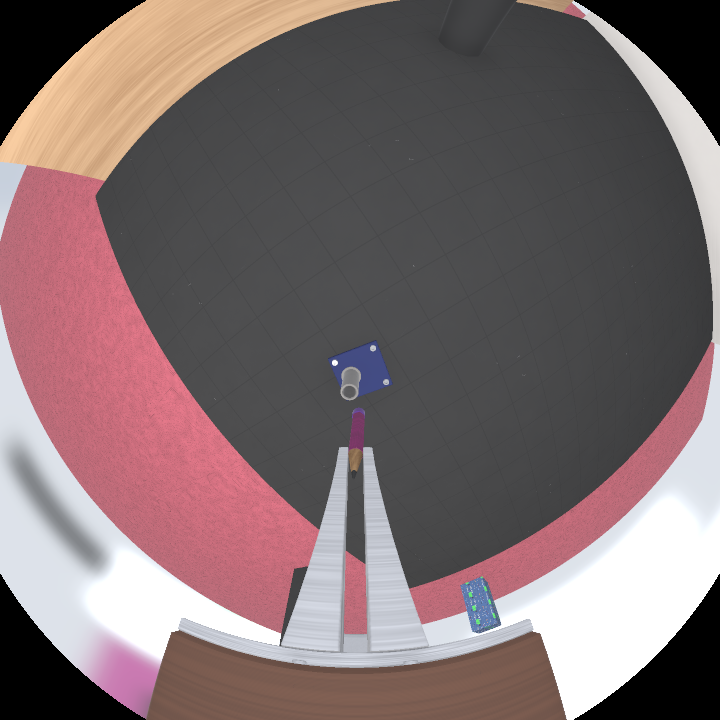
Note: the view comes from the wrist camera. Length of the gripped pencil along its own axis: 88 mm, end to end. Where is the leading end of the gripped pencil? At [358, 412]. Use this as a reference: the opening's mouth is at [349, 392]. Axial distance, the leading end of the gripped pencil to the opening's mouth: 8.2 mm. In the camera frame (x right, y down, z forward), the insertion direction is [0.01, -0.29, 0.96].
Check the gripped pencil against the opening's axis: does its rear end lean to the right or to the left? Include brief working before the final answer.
Leading end at [358, 412]
50 mm back along its center line: [356, 443]
If it were straight, that would be at [358, 448]
The difference has a component of 2.0 px to the left
At about 1.51 px/mm, that's 2.0 / 1.51 = 1.3 mm
Its rear end leans asin(1.3 / 50) = 1° that way, so its leading end points to the right
So: left

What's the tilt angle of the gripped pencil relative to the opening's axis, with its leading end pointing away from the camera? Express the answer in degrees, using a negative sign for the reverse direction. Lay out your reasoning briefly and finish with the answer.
If it were straight, the gripped pencil would be seen about 29° from end-on
It's seen about 24° from end-on
Its rear end leans 29 - 24 = 5° nearer to the camera, so its leading end points further from the camera
So: +5

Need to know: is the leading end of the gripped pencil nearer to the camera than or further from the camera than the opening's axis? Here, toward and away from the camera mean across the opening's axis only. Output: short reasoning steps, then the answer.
Leading end at [358, 412], opening at [349, 392]
Gap along the axis ≈ 8.2 mm
Pushed straight in, it lands at [358, 408]
Its miss has a component of 15.5 px further from the camera
Scale that way ≈ 1.05 px/mm
Offset = 15.5 / 1.05 = 14.8 mm
So: further

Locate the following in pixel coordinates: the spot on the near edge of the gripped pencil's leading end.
[359, 408]

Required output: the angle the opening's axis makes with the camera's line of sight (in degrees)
24°

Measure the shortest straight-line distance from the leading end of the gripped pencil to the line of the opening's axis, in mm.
17.2 mm
